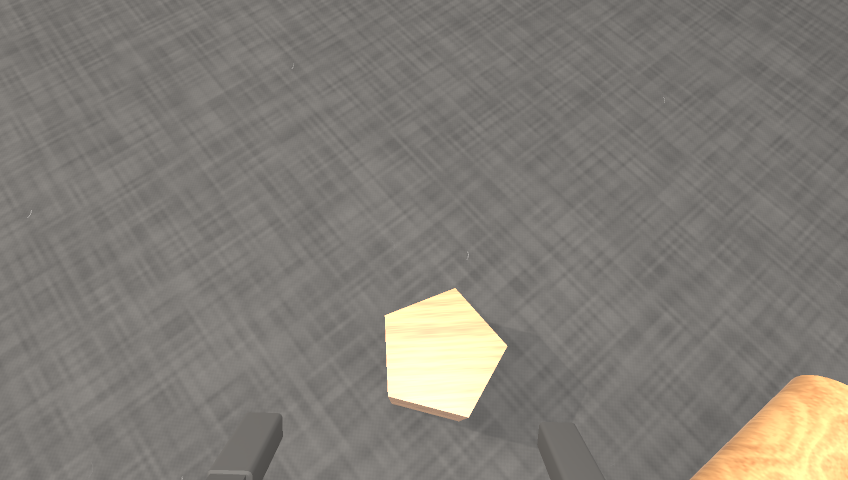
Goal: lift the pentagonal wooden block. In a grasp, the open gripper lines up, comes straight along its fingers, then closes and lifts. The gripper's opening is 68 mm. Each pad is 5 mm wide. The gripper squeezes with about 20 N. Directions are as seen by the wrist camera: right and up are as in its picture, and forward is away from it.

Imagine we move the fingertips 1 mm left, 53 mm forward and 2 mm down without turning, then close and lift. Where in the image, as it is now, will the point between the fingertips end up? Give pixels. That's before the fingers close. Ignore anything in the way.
[411, 379]

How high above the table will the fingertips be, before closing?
28 mm

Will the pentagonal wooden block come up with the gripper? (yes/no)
yes

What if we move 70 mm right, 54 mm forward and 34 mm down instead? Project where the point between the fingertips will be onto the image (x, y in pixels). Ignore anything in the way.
[597, 462]

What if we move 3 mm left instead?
[399, 430]

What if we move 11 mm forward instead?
[411, 414]

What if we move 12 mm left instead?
[366, 430]
